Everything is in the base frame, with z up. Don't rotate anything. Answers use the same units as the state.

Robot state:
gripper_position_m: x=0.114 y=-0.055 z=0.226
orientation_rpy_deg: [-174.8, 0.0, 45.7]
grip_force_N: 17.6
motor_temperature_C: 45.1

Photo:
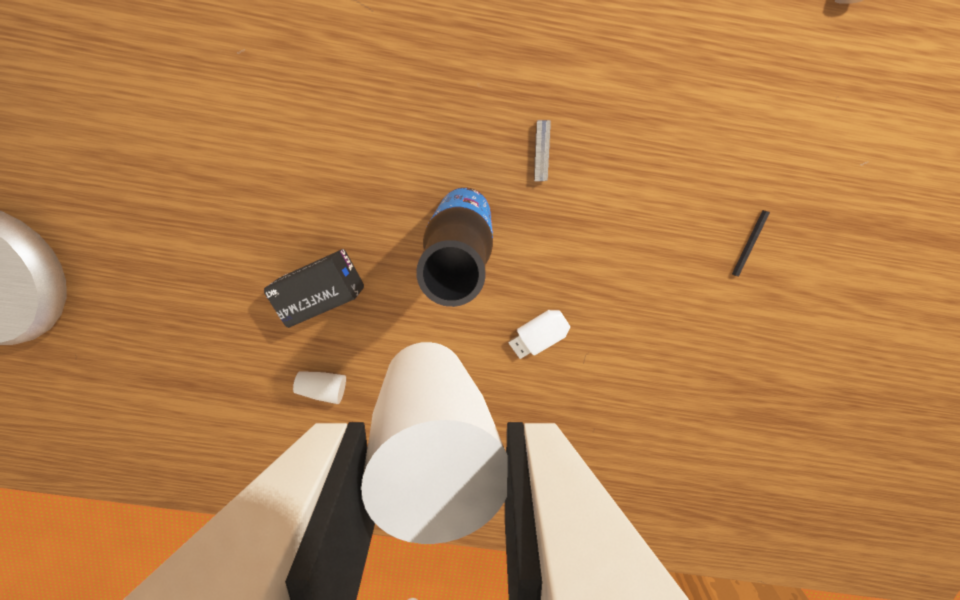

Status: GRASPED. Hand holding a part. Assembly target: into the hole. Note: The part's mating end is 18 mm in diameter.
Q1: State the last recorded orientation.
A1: [-174.8, 0.0, 45.7]
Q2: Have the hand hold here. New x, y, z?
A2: x=0.114 y=-0.055 z=0.226
